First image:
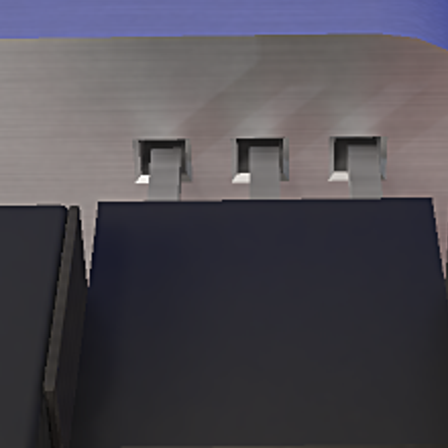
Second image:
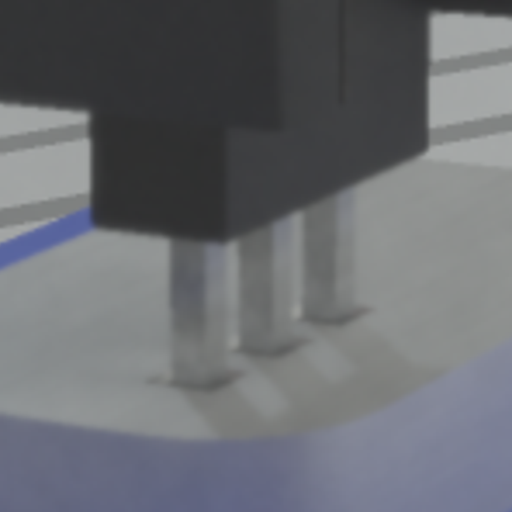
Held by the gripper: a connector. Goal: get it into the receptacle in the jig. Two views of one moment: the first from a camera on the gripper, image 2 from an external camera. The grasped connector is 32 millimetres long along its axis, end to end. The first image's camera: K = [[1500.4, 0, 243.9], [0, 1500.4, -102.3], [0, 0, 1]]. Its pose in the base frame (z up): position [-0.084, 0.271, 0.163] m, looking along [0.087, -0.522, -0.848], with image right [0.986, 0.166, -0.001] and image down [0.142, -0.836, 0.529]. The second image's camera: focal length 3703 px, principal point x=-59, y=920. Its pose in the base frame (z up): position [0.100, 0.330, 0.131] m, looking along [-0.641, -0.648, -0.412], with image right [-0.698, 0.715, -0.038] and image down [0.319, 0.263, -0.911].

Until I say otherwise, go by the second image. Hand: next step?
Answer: It's lined up and straight, so guide it straight in.
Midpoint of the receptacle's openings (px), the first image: x=260, y=159
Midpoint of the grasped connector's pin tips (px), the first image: x=264, y=158
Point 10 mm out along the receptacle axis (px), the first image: x=261, y=248
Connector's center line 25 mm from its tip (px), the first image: x=268, y=407
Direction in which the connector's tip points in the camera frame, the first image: [0.00, -0.53, 0.85]
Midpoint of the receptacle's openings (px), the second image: x=263, y=344
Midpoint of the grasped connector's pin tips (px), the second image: x=265, y=344
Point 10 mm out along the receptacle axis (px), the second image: x=262, y=181
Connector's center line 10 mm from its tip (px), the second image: x=265, y=180
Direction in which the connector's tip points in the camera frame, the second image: [0.04, 0.91, 0.41]
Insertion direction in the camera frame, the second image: [0.04, 0.91, 0.41]
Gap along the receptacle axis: 0.2 mm
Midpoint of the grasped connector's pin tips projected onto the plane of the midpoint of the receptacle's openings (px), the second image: x=265, y=346
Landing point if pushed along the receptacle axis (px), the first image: x=264, y=156
